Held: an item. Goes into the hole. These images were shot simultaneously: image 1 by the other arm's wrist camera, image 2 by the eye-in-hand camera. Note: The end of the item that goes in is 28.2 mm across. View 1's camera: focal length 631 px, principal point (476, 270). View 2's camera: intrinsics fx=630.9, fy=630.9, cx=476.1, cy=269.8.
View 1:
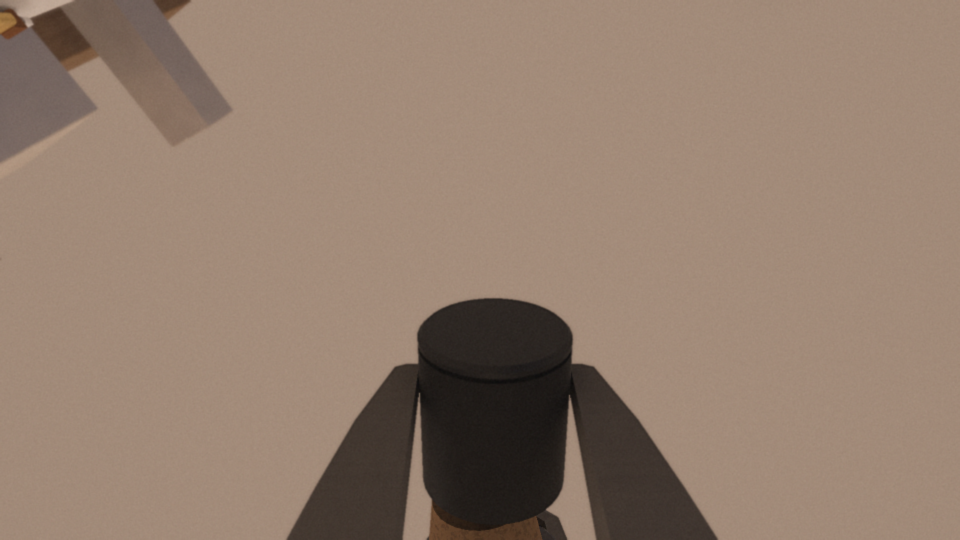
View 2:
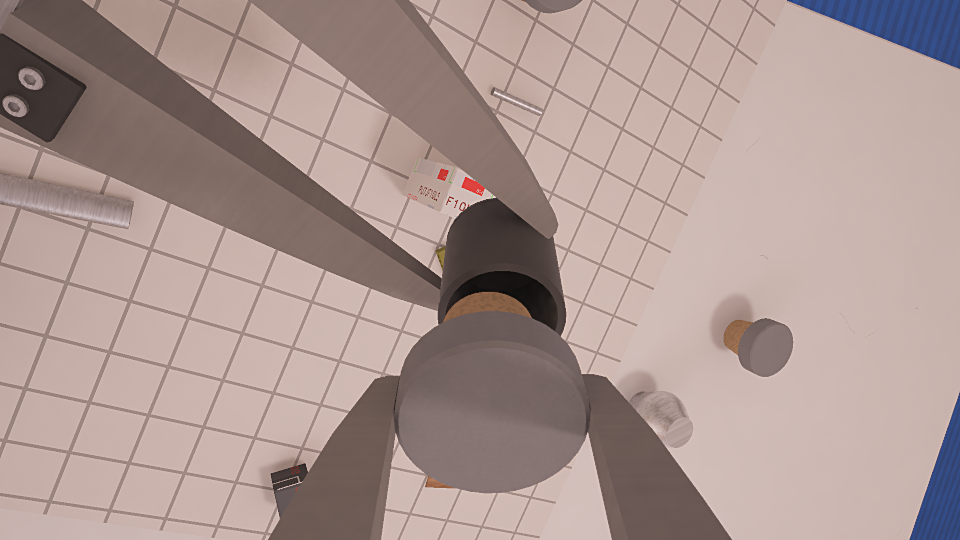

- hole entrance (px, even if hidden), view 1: (493, 471)
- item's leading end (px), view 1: (480, 494)
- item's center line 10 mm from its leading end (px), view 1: (483, 528)
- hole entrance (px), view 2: (501, 318)
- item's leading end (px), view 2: (487, 331)
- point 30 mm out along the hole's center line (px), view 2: (503, 401)
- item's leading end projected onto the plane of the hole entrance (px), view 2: (488, 320)
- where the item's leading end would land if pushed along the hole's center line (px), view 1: (480, 478)

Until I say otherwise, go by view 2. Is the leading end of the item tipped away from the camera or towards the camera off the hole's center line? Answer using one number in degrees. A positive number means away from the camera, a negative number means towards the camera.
5

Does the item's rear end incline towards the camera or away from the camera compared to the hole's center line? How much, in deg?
5° towards

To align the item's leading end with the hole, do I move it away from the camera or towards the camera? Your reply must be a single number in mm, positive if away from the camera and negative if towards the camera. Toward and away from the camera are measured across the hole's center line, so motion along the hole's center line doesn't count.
-1

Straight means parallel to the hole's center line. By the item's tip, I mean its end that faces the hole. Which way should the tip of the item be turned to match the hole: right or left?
Right

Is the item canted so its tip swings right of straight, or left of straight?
Left

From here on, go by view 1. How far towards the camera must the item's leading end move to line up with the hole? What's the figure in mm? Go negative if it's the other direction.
-2

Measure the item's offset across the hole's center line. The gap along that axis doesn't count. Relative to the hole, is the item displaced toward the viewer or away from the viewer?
Toward the viewer
